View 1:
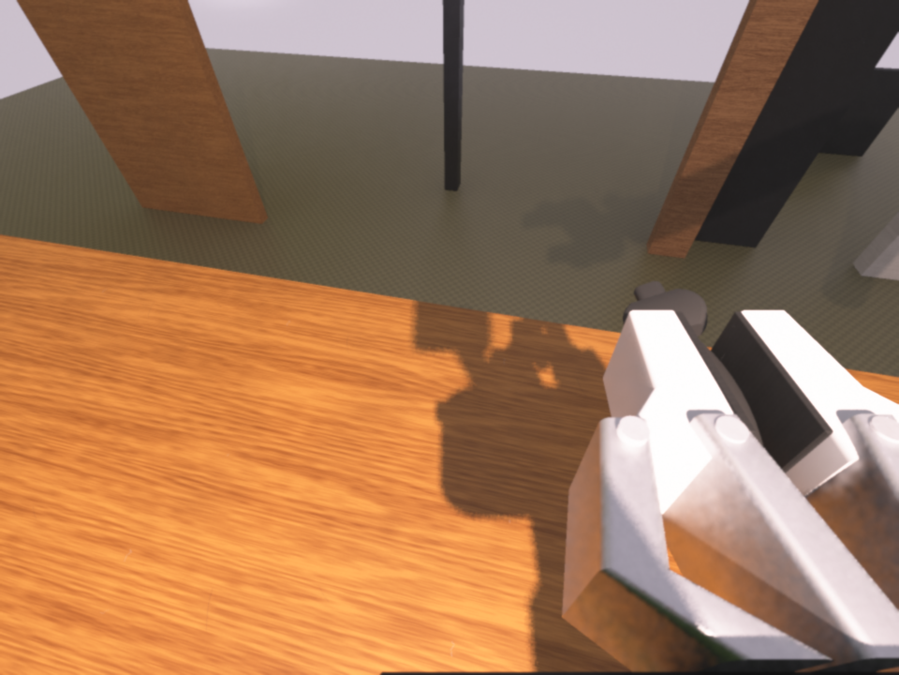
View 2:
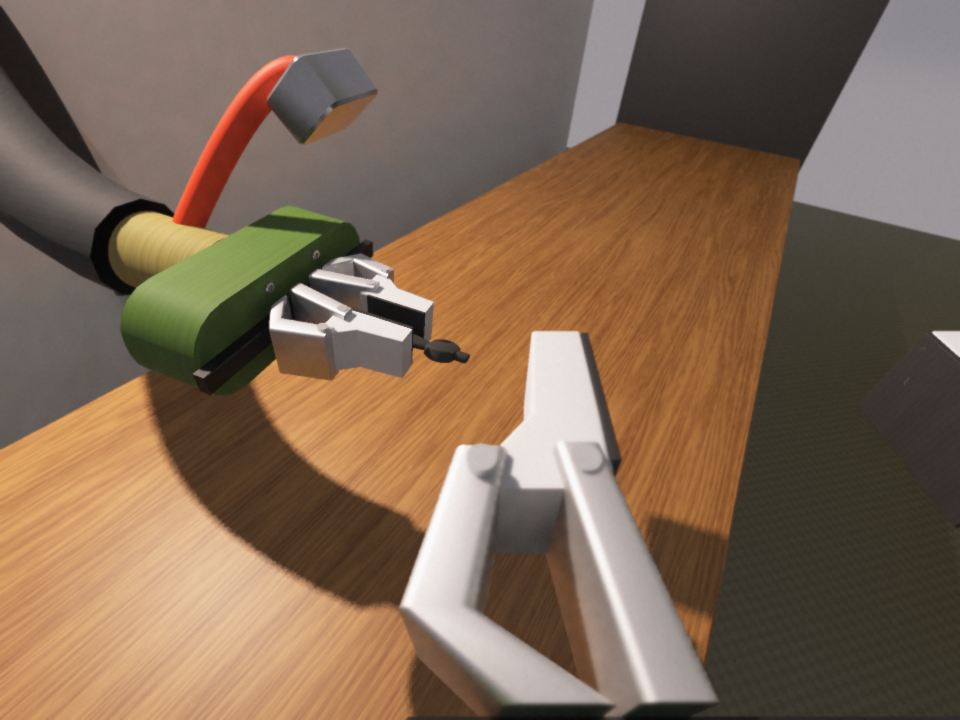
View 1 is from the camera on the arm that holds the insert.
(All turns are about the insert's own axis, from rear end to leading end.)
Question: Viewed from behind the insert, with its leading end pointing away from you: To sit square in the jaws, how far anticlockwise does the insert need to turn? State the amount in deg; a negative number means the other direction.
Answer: -25
